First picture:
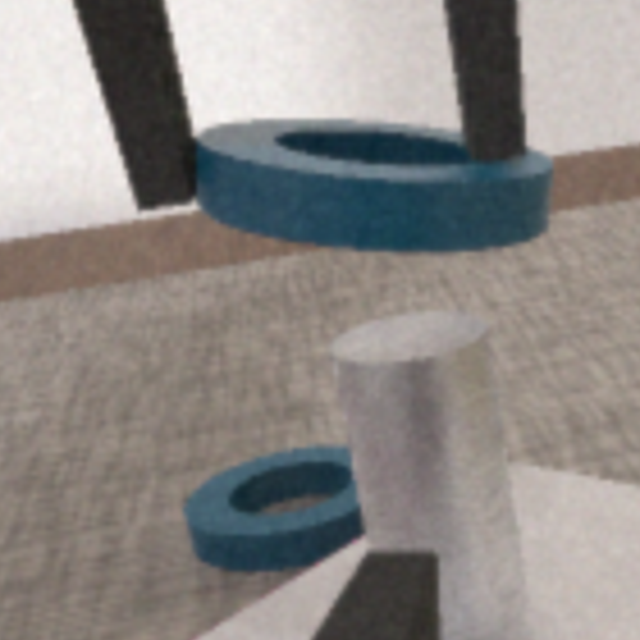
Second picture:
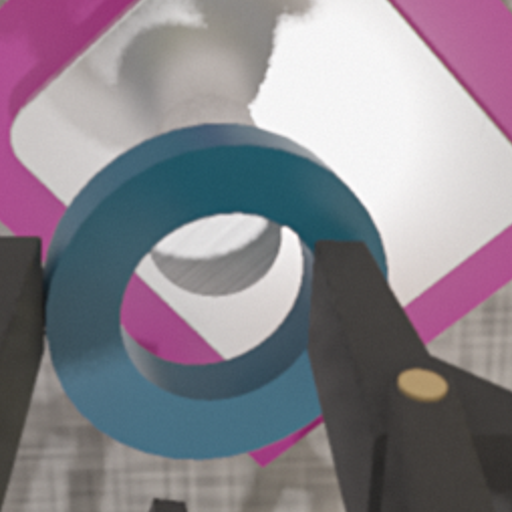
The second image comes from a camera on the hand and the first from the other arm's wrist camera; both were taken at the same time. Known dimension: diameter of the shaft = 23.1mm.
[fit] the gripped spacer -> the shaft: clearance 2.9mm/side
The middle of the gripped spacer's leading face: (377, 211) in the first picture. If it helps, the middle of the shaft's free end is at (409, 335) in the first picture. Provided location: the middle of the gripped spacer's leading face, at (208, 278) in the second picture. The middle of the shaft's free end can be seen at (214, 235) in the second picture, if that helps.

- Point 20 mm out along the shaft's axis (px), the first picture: (387, 202)
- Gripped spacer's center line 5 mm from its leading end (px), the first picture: (379, 177)
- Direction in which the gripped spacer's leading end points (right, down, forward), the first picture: [-0.11, 0.95, 0.30]
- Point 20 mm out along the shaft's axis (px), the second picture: (219, 293)
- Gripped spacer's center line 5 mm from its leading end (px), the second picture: (216, 295)
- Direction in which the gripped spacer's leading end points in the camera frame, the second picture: [-0.21, -0.30, 0.93]
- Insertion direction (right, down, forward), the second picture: [0.00, -0.29, 0.96]
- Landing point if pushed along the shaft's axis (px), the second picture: (205, 226)
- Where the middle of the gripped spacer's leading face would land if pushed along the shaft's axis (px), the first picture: (398, 334)
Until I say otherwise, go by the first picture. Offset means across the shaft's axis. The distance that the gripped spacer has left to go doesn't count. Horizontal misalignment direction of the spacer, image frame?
left
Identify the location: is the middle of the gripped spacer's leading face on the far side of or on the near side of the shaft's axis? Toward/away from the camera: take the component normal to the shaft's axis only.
Far side
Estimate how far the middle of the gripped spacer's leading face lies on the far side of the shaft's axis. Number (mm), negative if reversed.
2
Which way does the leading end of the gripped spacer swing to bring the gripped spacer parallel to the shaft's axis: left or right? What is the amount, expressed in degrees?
Right, 12 deg
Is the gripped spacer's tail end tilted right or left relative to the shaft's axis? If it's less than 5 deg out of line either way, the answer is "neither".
Right
